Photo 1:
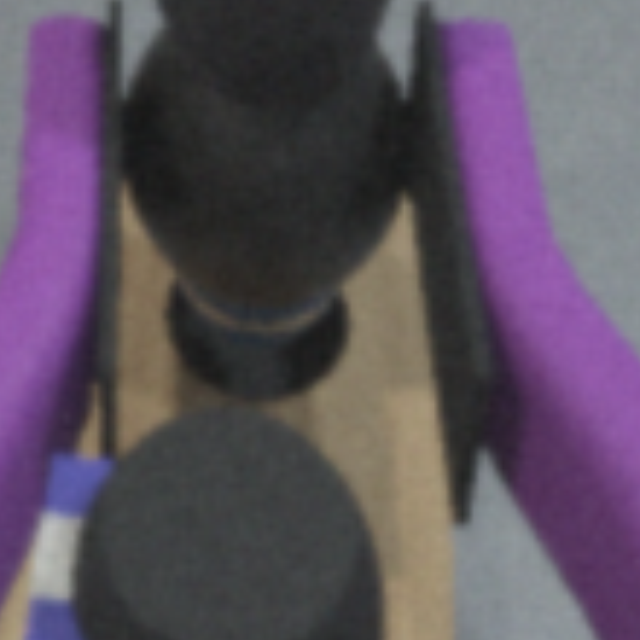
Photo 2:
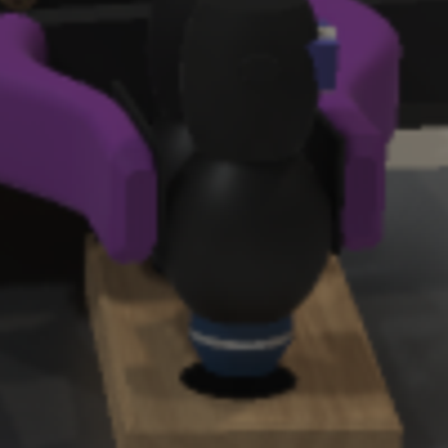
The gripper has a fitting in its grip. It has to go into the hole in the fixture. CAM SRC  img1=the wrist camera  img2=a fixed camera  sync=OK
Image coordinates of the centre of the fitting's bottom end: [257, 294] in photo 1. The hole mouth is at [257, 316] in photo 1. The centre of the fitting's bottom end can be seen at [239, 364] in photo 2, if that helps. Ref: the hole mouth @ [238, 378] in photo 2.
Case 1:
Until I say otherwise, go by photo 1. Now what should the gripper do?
It's lined up and straight, so slide it straight in.
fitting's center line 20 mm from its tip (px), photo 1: [265, 116]
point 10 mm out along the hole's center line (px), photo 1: [262, 229]
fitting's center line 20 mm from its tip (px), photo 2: [245, 211]
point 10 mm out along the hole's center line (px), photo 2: [240, 303]
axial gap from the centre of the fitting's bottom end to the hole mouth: 2 mm
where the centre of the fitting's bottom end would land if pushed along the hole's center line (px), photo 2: [238, 379]
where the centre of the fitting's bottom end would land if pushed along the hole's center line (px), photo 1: [256, 311]

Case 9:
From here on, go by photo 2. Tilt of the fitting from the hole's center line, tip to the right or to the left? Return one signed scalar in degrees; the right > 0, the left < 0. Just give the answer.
0

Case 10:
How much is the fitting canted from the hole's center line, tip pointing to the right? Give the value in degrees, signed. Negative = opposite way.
0
